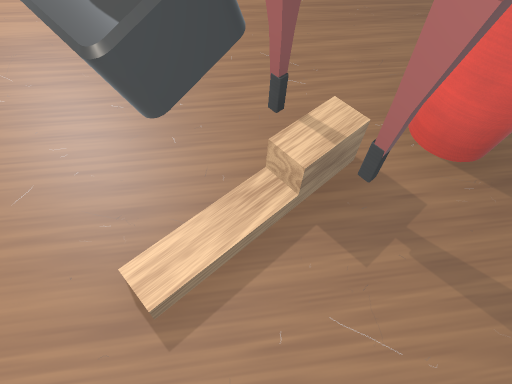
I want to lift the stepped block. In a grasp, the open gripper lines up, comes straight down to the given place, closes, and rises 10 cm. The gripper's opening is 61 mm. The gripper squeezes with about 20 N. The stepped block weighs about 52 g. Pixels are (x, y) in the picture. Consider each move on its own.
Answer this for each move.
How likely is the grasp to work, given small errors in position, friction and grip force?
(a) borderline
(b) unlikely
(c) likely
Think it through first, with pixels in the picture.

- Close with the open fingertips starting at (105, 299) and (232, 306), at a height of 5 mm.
Way in: clear.
The fingers overlap it by 8 mm from their tips.
They meet a corner or a slope.
That's too steep for friction to hold.
Answer: b

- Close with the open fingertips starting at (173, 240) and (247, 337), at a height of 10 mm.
Way in: a finger hits the stepped block at (177, 234).
Answer: b

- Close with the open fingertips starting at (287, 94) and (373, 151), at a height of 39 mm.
Way in: clear.
Between the pads: nothing. They close 4 mm short of it.
Answer: b

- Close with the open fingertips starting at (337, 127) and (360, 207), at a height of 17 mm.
Way in: a finger hits the stepped block at (339, 103).
Answer: b

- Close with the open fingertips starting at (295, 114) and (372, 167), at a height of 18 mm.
Way in: clear.
The fingers overlap it by 18 mm from their tips.
Width at the pads: 27 mm
Once gripped, the pads press on it head-on.
Weight: about 52 g
Center of mass: (280, 179), 44 mm horizontally from the middle of where it's gripped
The pads can hold that.
Answer: c
